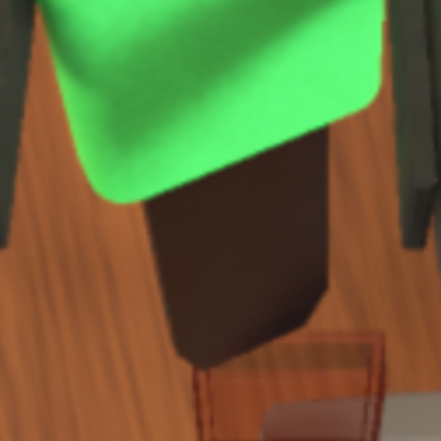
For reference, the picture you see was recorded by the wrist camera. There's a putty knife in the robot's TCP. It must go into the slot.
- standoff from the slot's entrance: 0.002 m
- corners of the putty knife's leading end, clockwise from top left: [199, 363], [301, 318], [305, 327], [203, 372]
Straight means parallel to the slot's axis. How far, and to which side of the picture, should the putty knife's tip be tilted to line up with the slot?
2° to the left
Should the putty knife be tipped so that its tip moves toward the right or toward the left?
Its tip should move toward the left.
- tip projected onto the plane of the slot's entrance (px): [252, 354]
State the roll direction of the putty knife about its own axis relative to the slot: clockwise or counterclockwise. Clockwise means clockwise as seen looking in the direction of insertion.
counterclockwise
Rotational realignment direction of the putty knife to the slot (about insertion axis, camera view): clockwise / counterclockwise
clockwise
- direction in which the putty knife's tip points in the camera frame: [0.03, 0.59, 0.81]
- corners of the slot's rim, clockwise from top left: [207, 342], [371, 342], [372, 368], [206, 368]
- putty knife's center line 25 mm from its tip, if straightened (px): [249, 222]
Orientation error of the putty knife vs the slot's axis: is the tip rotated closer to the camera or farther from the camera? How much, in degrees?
3° farther
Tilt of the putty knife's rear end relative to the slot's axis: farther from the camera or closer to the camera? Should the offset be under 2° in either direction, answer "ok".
closer
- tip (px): [252, 345]
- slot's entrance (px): [289, 355]
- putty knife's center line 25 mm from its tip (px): [241, 237]
